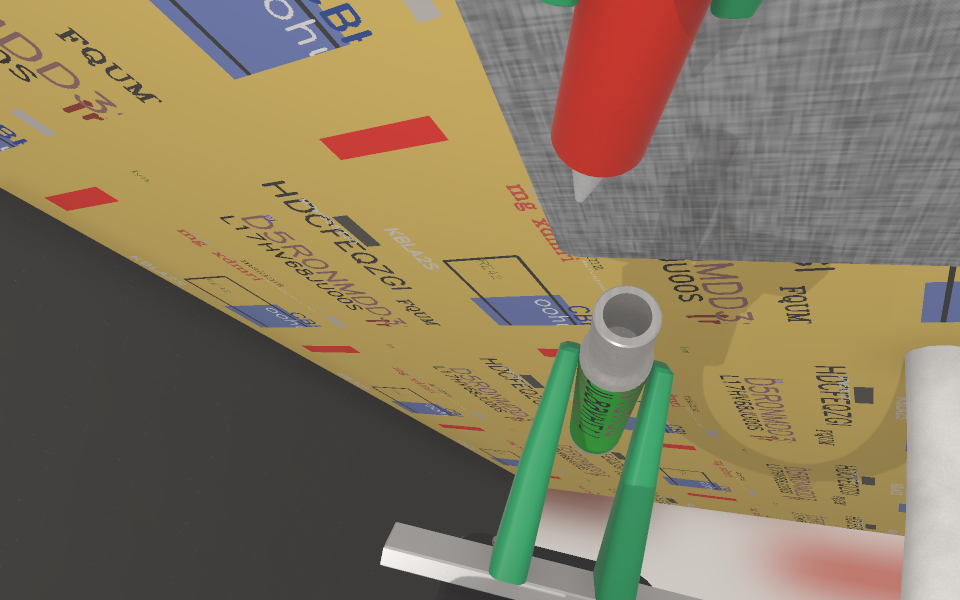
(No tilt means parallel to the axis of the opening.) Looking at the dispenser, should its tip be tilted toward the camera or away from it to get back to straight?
toward
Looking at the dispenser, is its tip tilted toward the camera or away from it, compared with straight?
away
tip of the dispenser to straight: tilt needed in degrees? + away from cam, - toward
-2°
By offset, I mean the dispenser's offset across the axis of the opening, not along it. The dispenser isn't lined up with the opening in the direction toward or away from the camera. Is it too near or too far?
Too far
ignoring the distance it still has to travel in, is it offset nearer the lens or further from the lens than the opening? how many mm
further from the lens, 13 mm
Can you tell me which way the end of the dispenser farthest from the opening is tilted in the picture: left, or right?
Right
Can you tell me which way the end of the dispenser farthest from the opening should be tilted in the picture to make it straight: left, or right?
Left
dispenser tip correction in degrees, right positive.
7
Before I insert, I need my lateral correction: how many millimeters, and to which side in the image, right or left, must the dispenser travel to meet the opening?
13 mm, right
